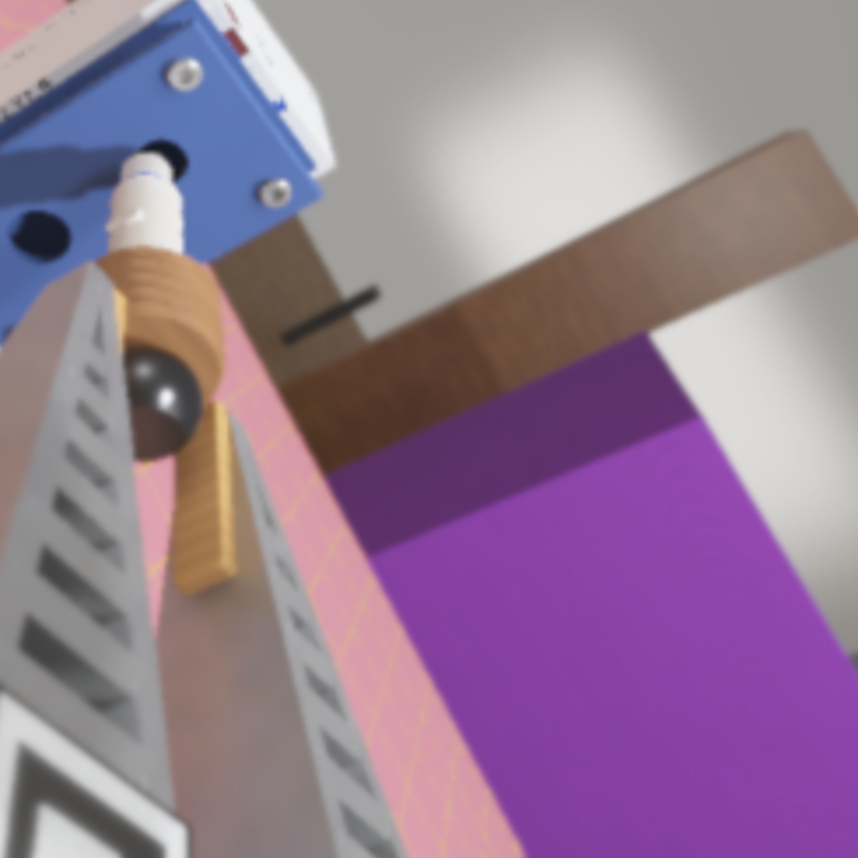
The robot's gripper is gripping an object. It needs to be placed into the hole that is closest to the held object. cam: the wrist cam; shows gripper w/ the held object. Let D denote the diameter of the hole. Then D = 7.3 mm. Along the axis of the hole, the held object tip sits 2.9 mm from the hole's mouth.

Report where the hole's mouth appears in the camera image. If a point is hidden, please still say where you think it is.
(161, 163)
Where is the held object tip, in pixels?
(145, 173)
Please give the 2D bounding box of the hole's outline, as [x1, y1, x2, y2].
[136, 141, 186, 184]
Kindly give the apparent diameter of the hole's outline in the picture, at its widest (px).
49 px
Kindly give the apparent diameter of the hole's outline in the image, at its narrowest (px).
42 px
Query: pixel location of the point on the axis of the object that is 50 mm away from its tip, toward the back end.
(144, 416)
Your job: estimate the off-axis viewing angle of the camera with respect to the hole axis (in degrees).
31°
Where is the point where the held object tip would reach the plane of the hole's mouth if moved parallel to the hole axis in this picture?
(146, 163)
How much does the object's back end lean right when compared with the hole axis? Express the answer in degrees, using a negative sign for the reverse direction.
+1
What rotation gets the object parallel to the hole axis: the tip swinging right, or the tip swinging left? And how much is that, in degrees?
right, 1°
